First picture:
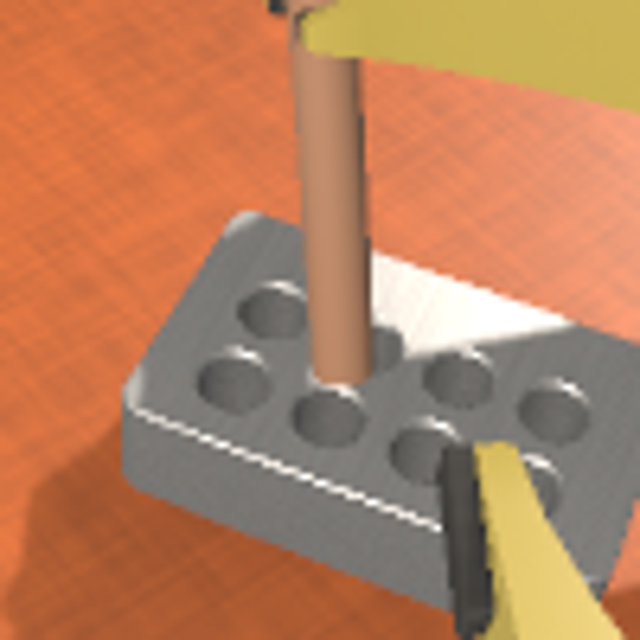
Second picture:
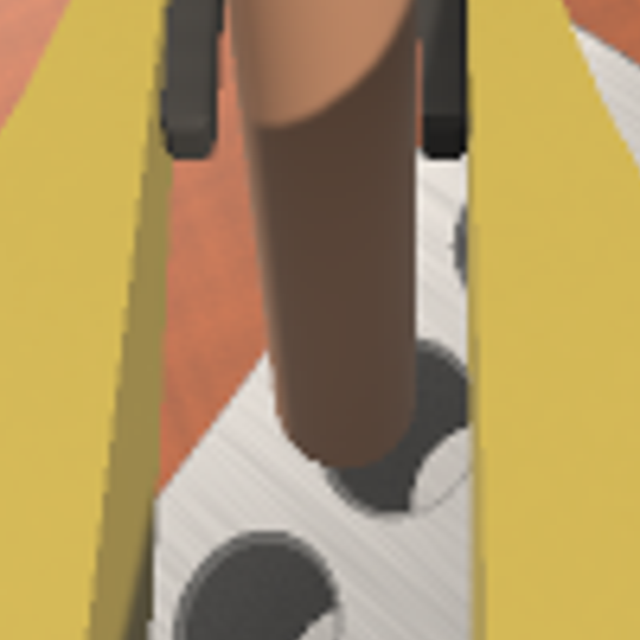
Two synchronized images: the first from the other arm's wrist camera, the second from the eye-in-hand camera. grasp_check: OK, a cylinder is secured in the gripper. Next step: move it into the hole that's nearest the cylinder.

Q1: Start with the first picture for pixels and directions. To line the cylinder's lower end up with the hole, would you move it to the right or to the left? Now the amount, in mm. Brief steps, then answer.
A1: Leading end at [343, 369], hole at [329, 415]
Gap along the axis ≈ 11.0 mm
Pushed straight in, it lands at [336, 414]
Its miss has a component of 6.9 px to the right
Scale that way ≈ 6.47 px/mm
Offset = 6.9 / 6.47 = 1.1 mm
So: left, 1.1 mm
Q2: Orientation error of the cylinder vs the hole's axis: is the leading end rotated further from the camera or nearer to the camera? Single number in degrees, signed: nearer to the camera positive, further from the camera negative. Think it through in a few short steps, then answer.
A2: If it were straight, the cylinder would be seen about 40° from end-on
It's seen about 57° from end-on
Its tail end leans 57 - 40 = 17° further from the camera, so its leading end points nearer to the camera
So: 17
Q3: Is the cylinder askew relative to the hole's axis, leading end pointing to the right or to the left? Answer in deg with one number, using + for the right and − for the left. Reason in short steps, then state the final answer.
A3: Leading end at [343, 369]
30 mm back along its center line: [333, 190]
If it were straight, that would be at [364, 229]
The difference has a component of 36.8 px to the left
At about 7.25 px/mm, that's 36.8 / 7.25 = 5.1 mm
Its tail end leans asin(5.1 / 30) = 10° that way, so its leading end points to the right
So: 10
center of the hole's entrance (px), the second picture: [399, 426]
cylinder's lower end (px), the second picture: [345, 396]
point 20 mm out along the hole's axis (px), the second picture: [297, 334]
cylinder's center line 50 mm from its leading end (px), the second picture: [324, 41]
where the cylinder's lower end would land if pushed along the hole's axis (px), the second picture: [399, 443]
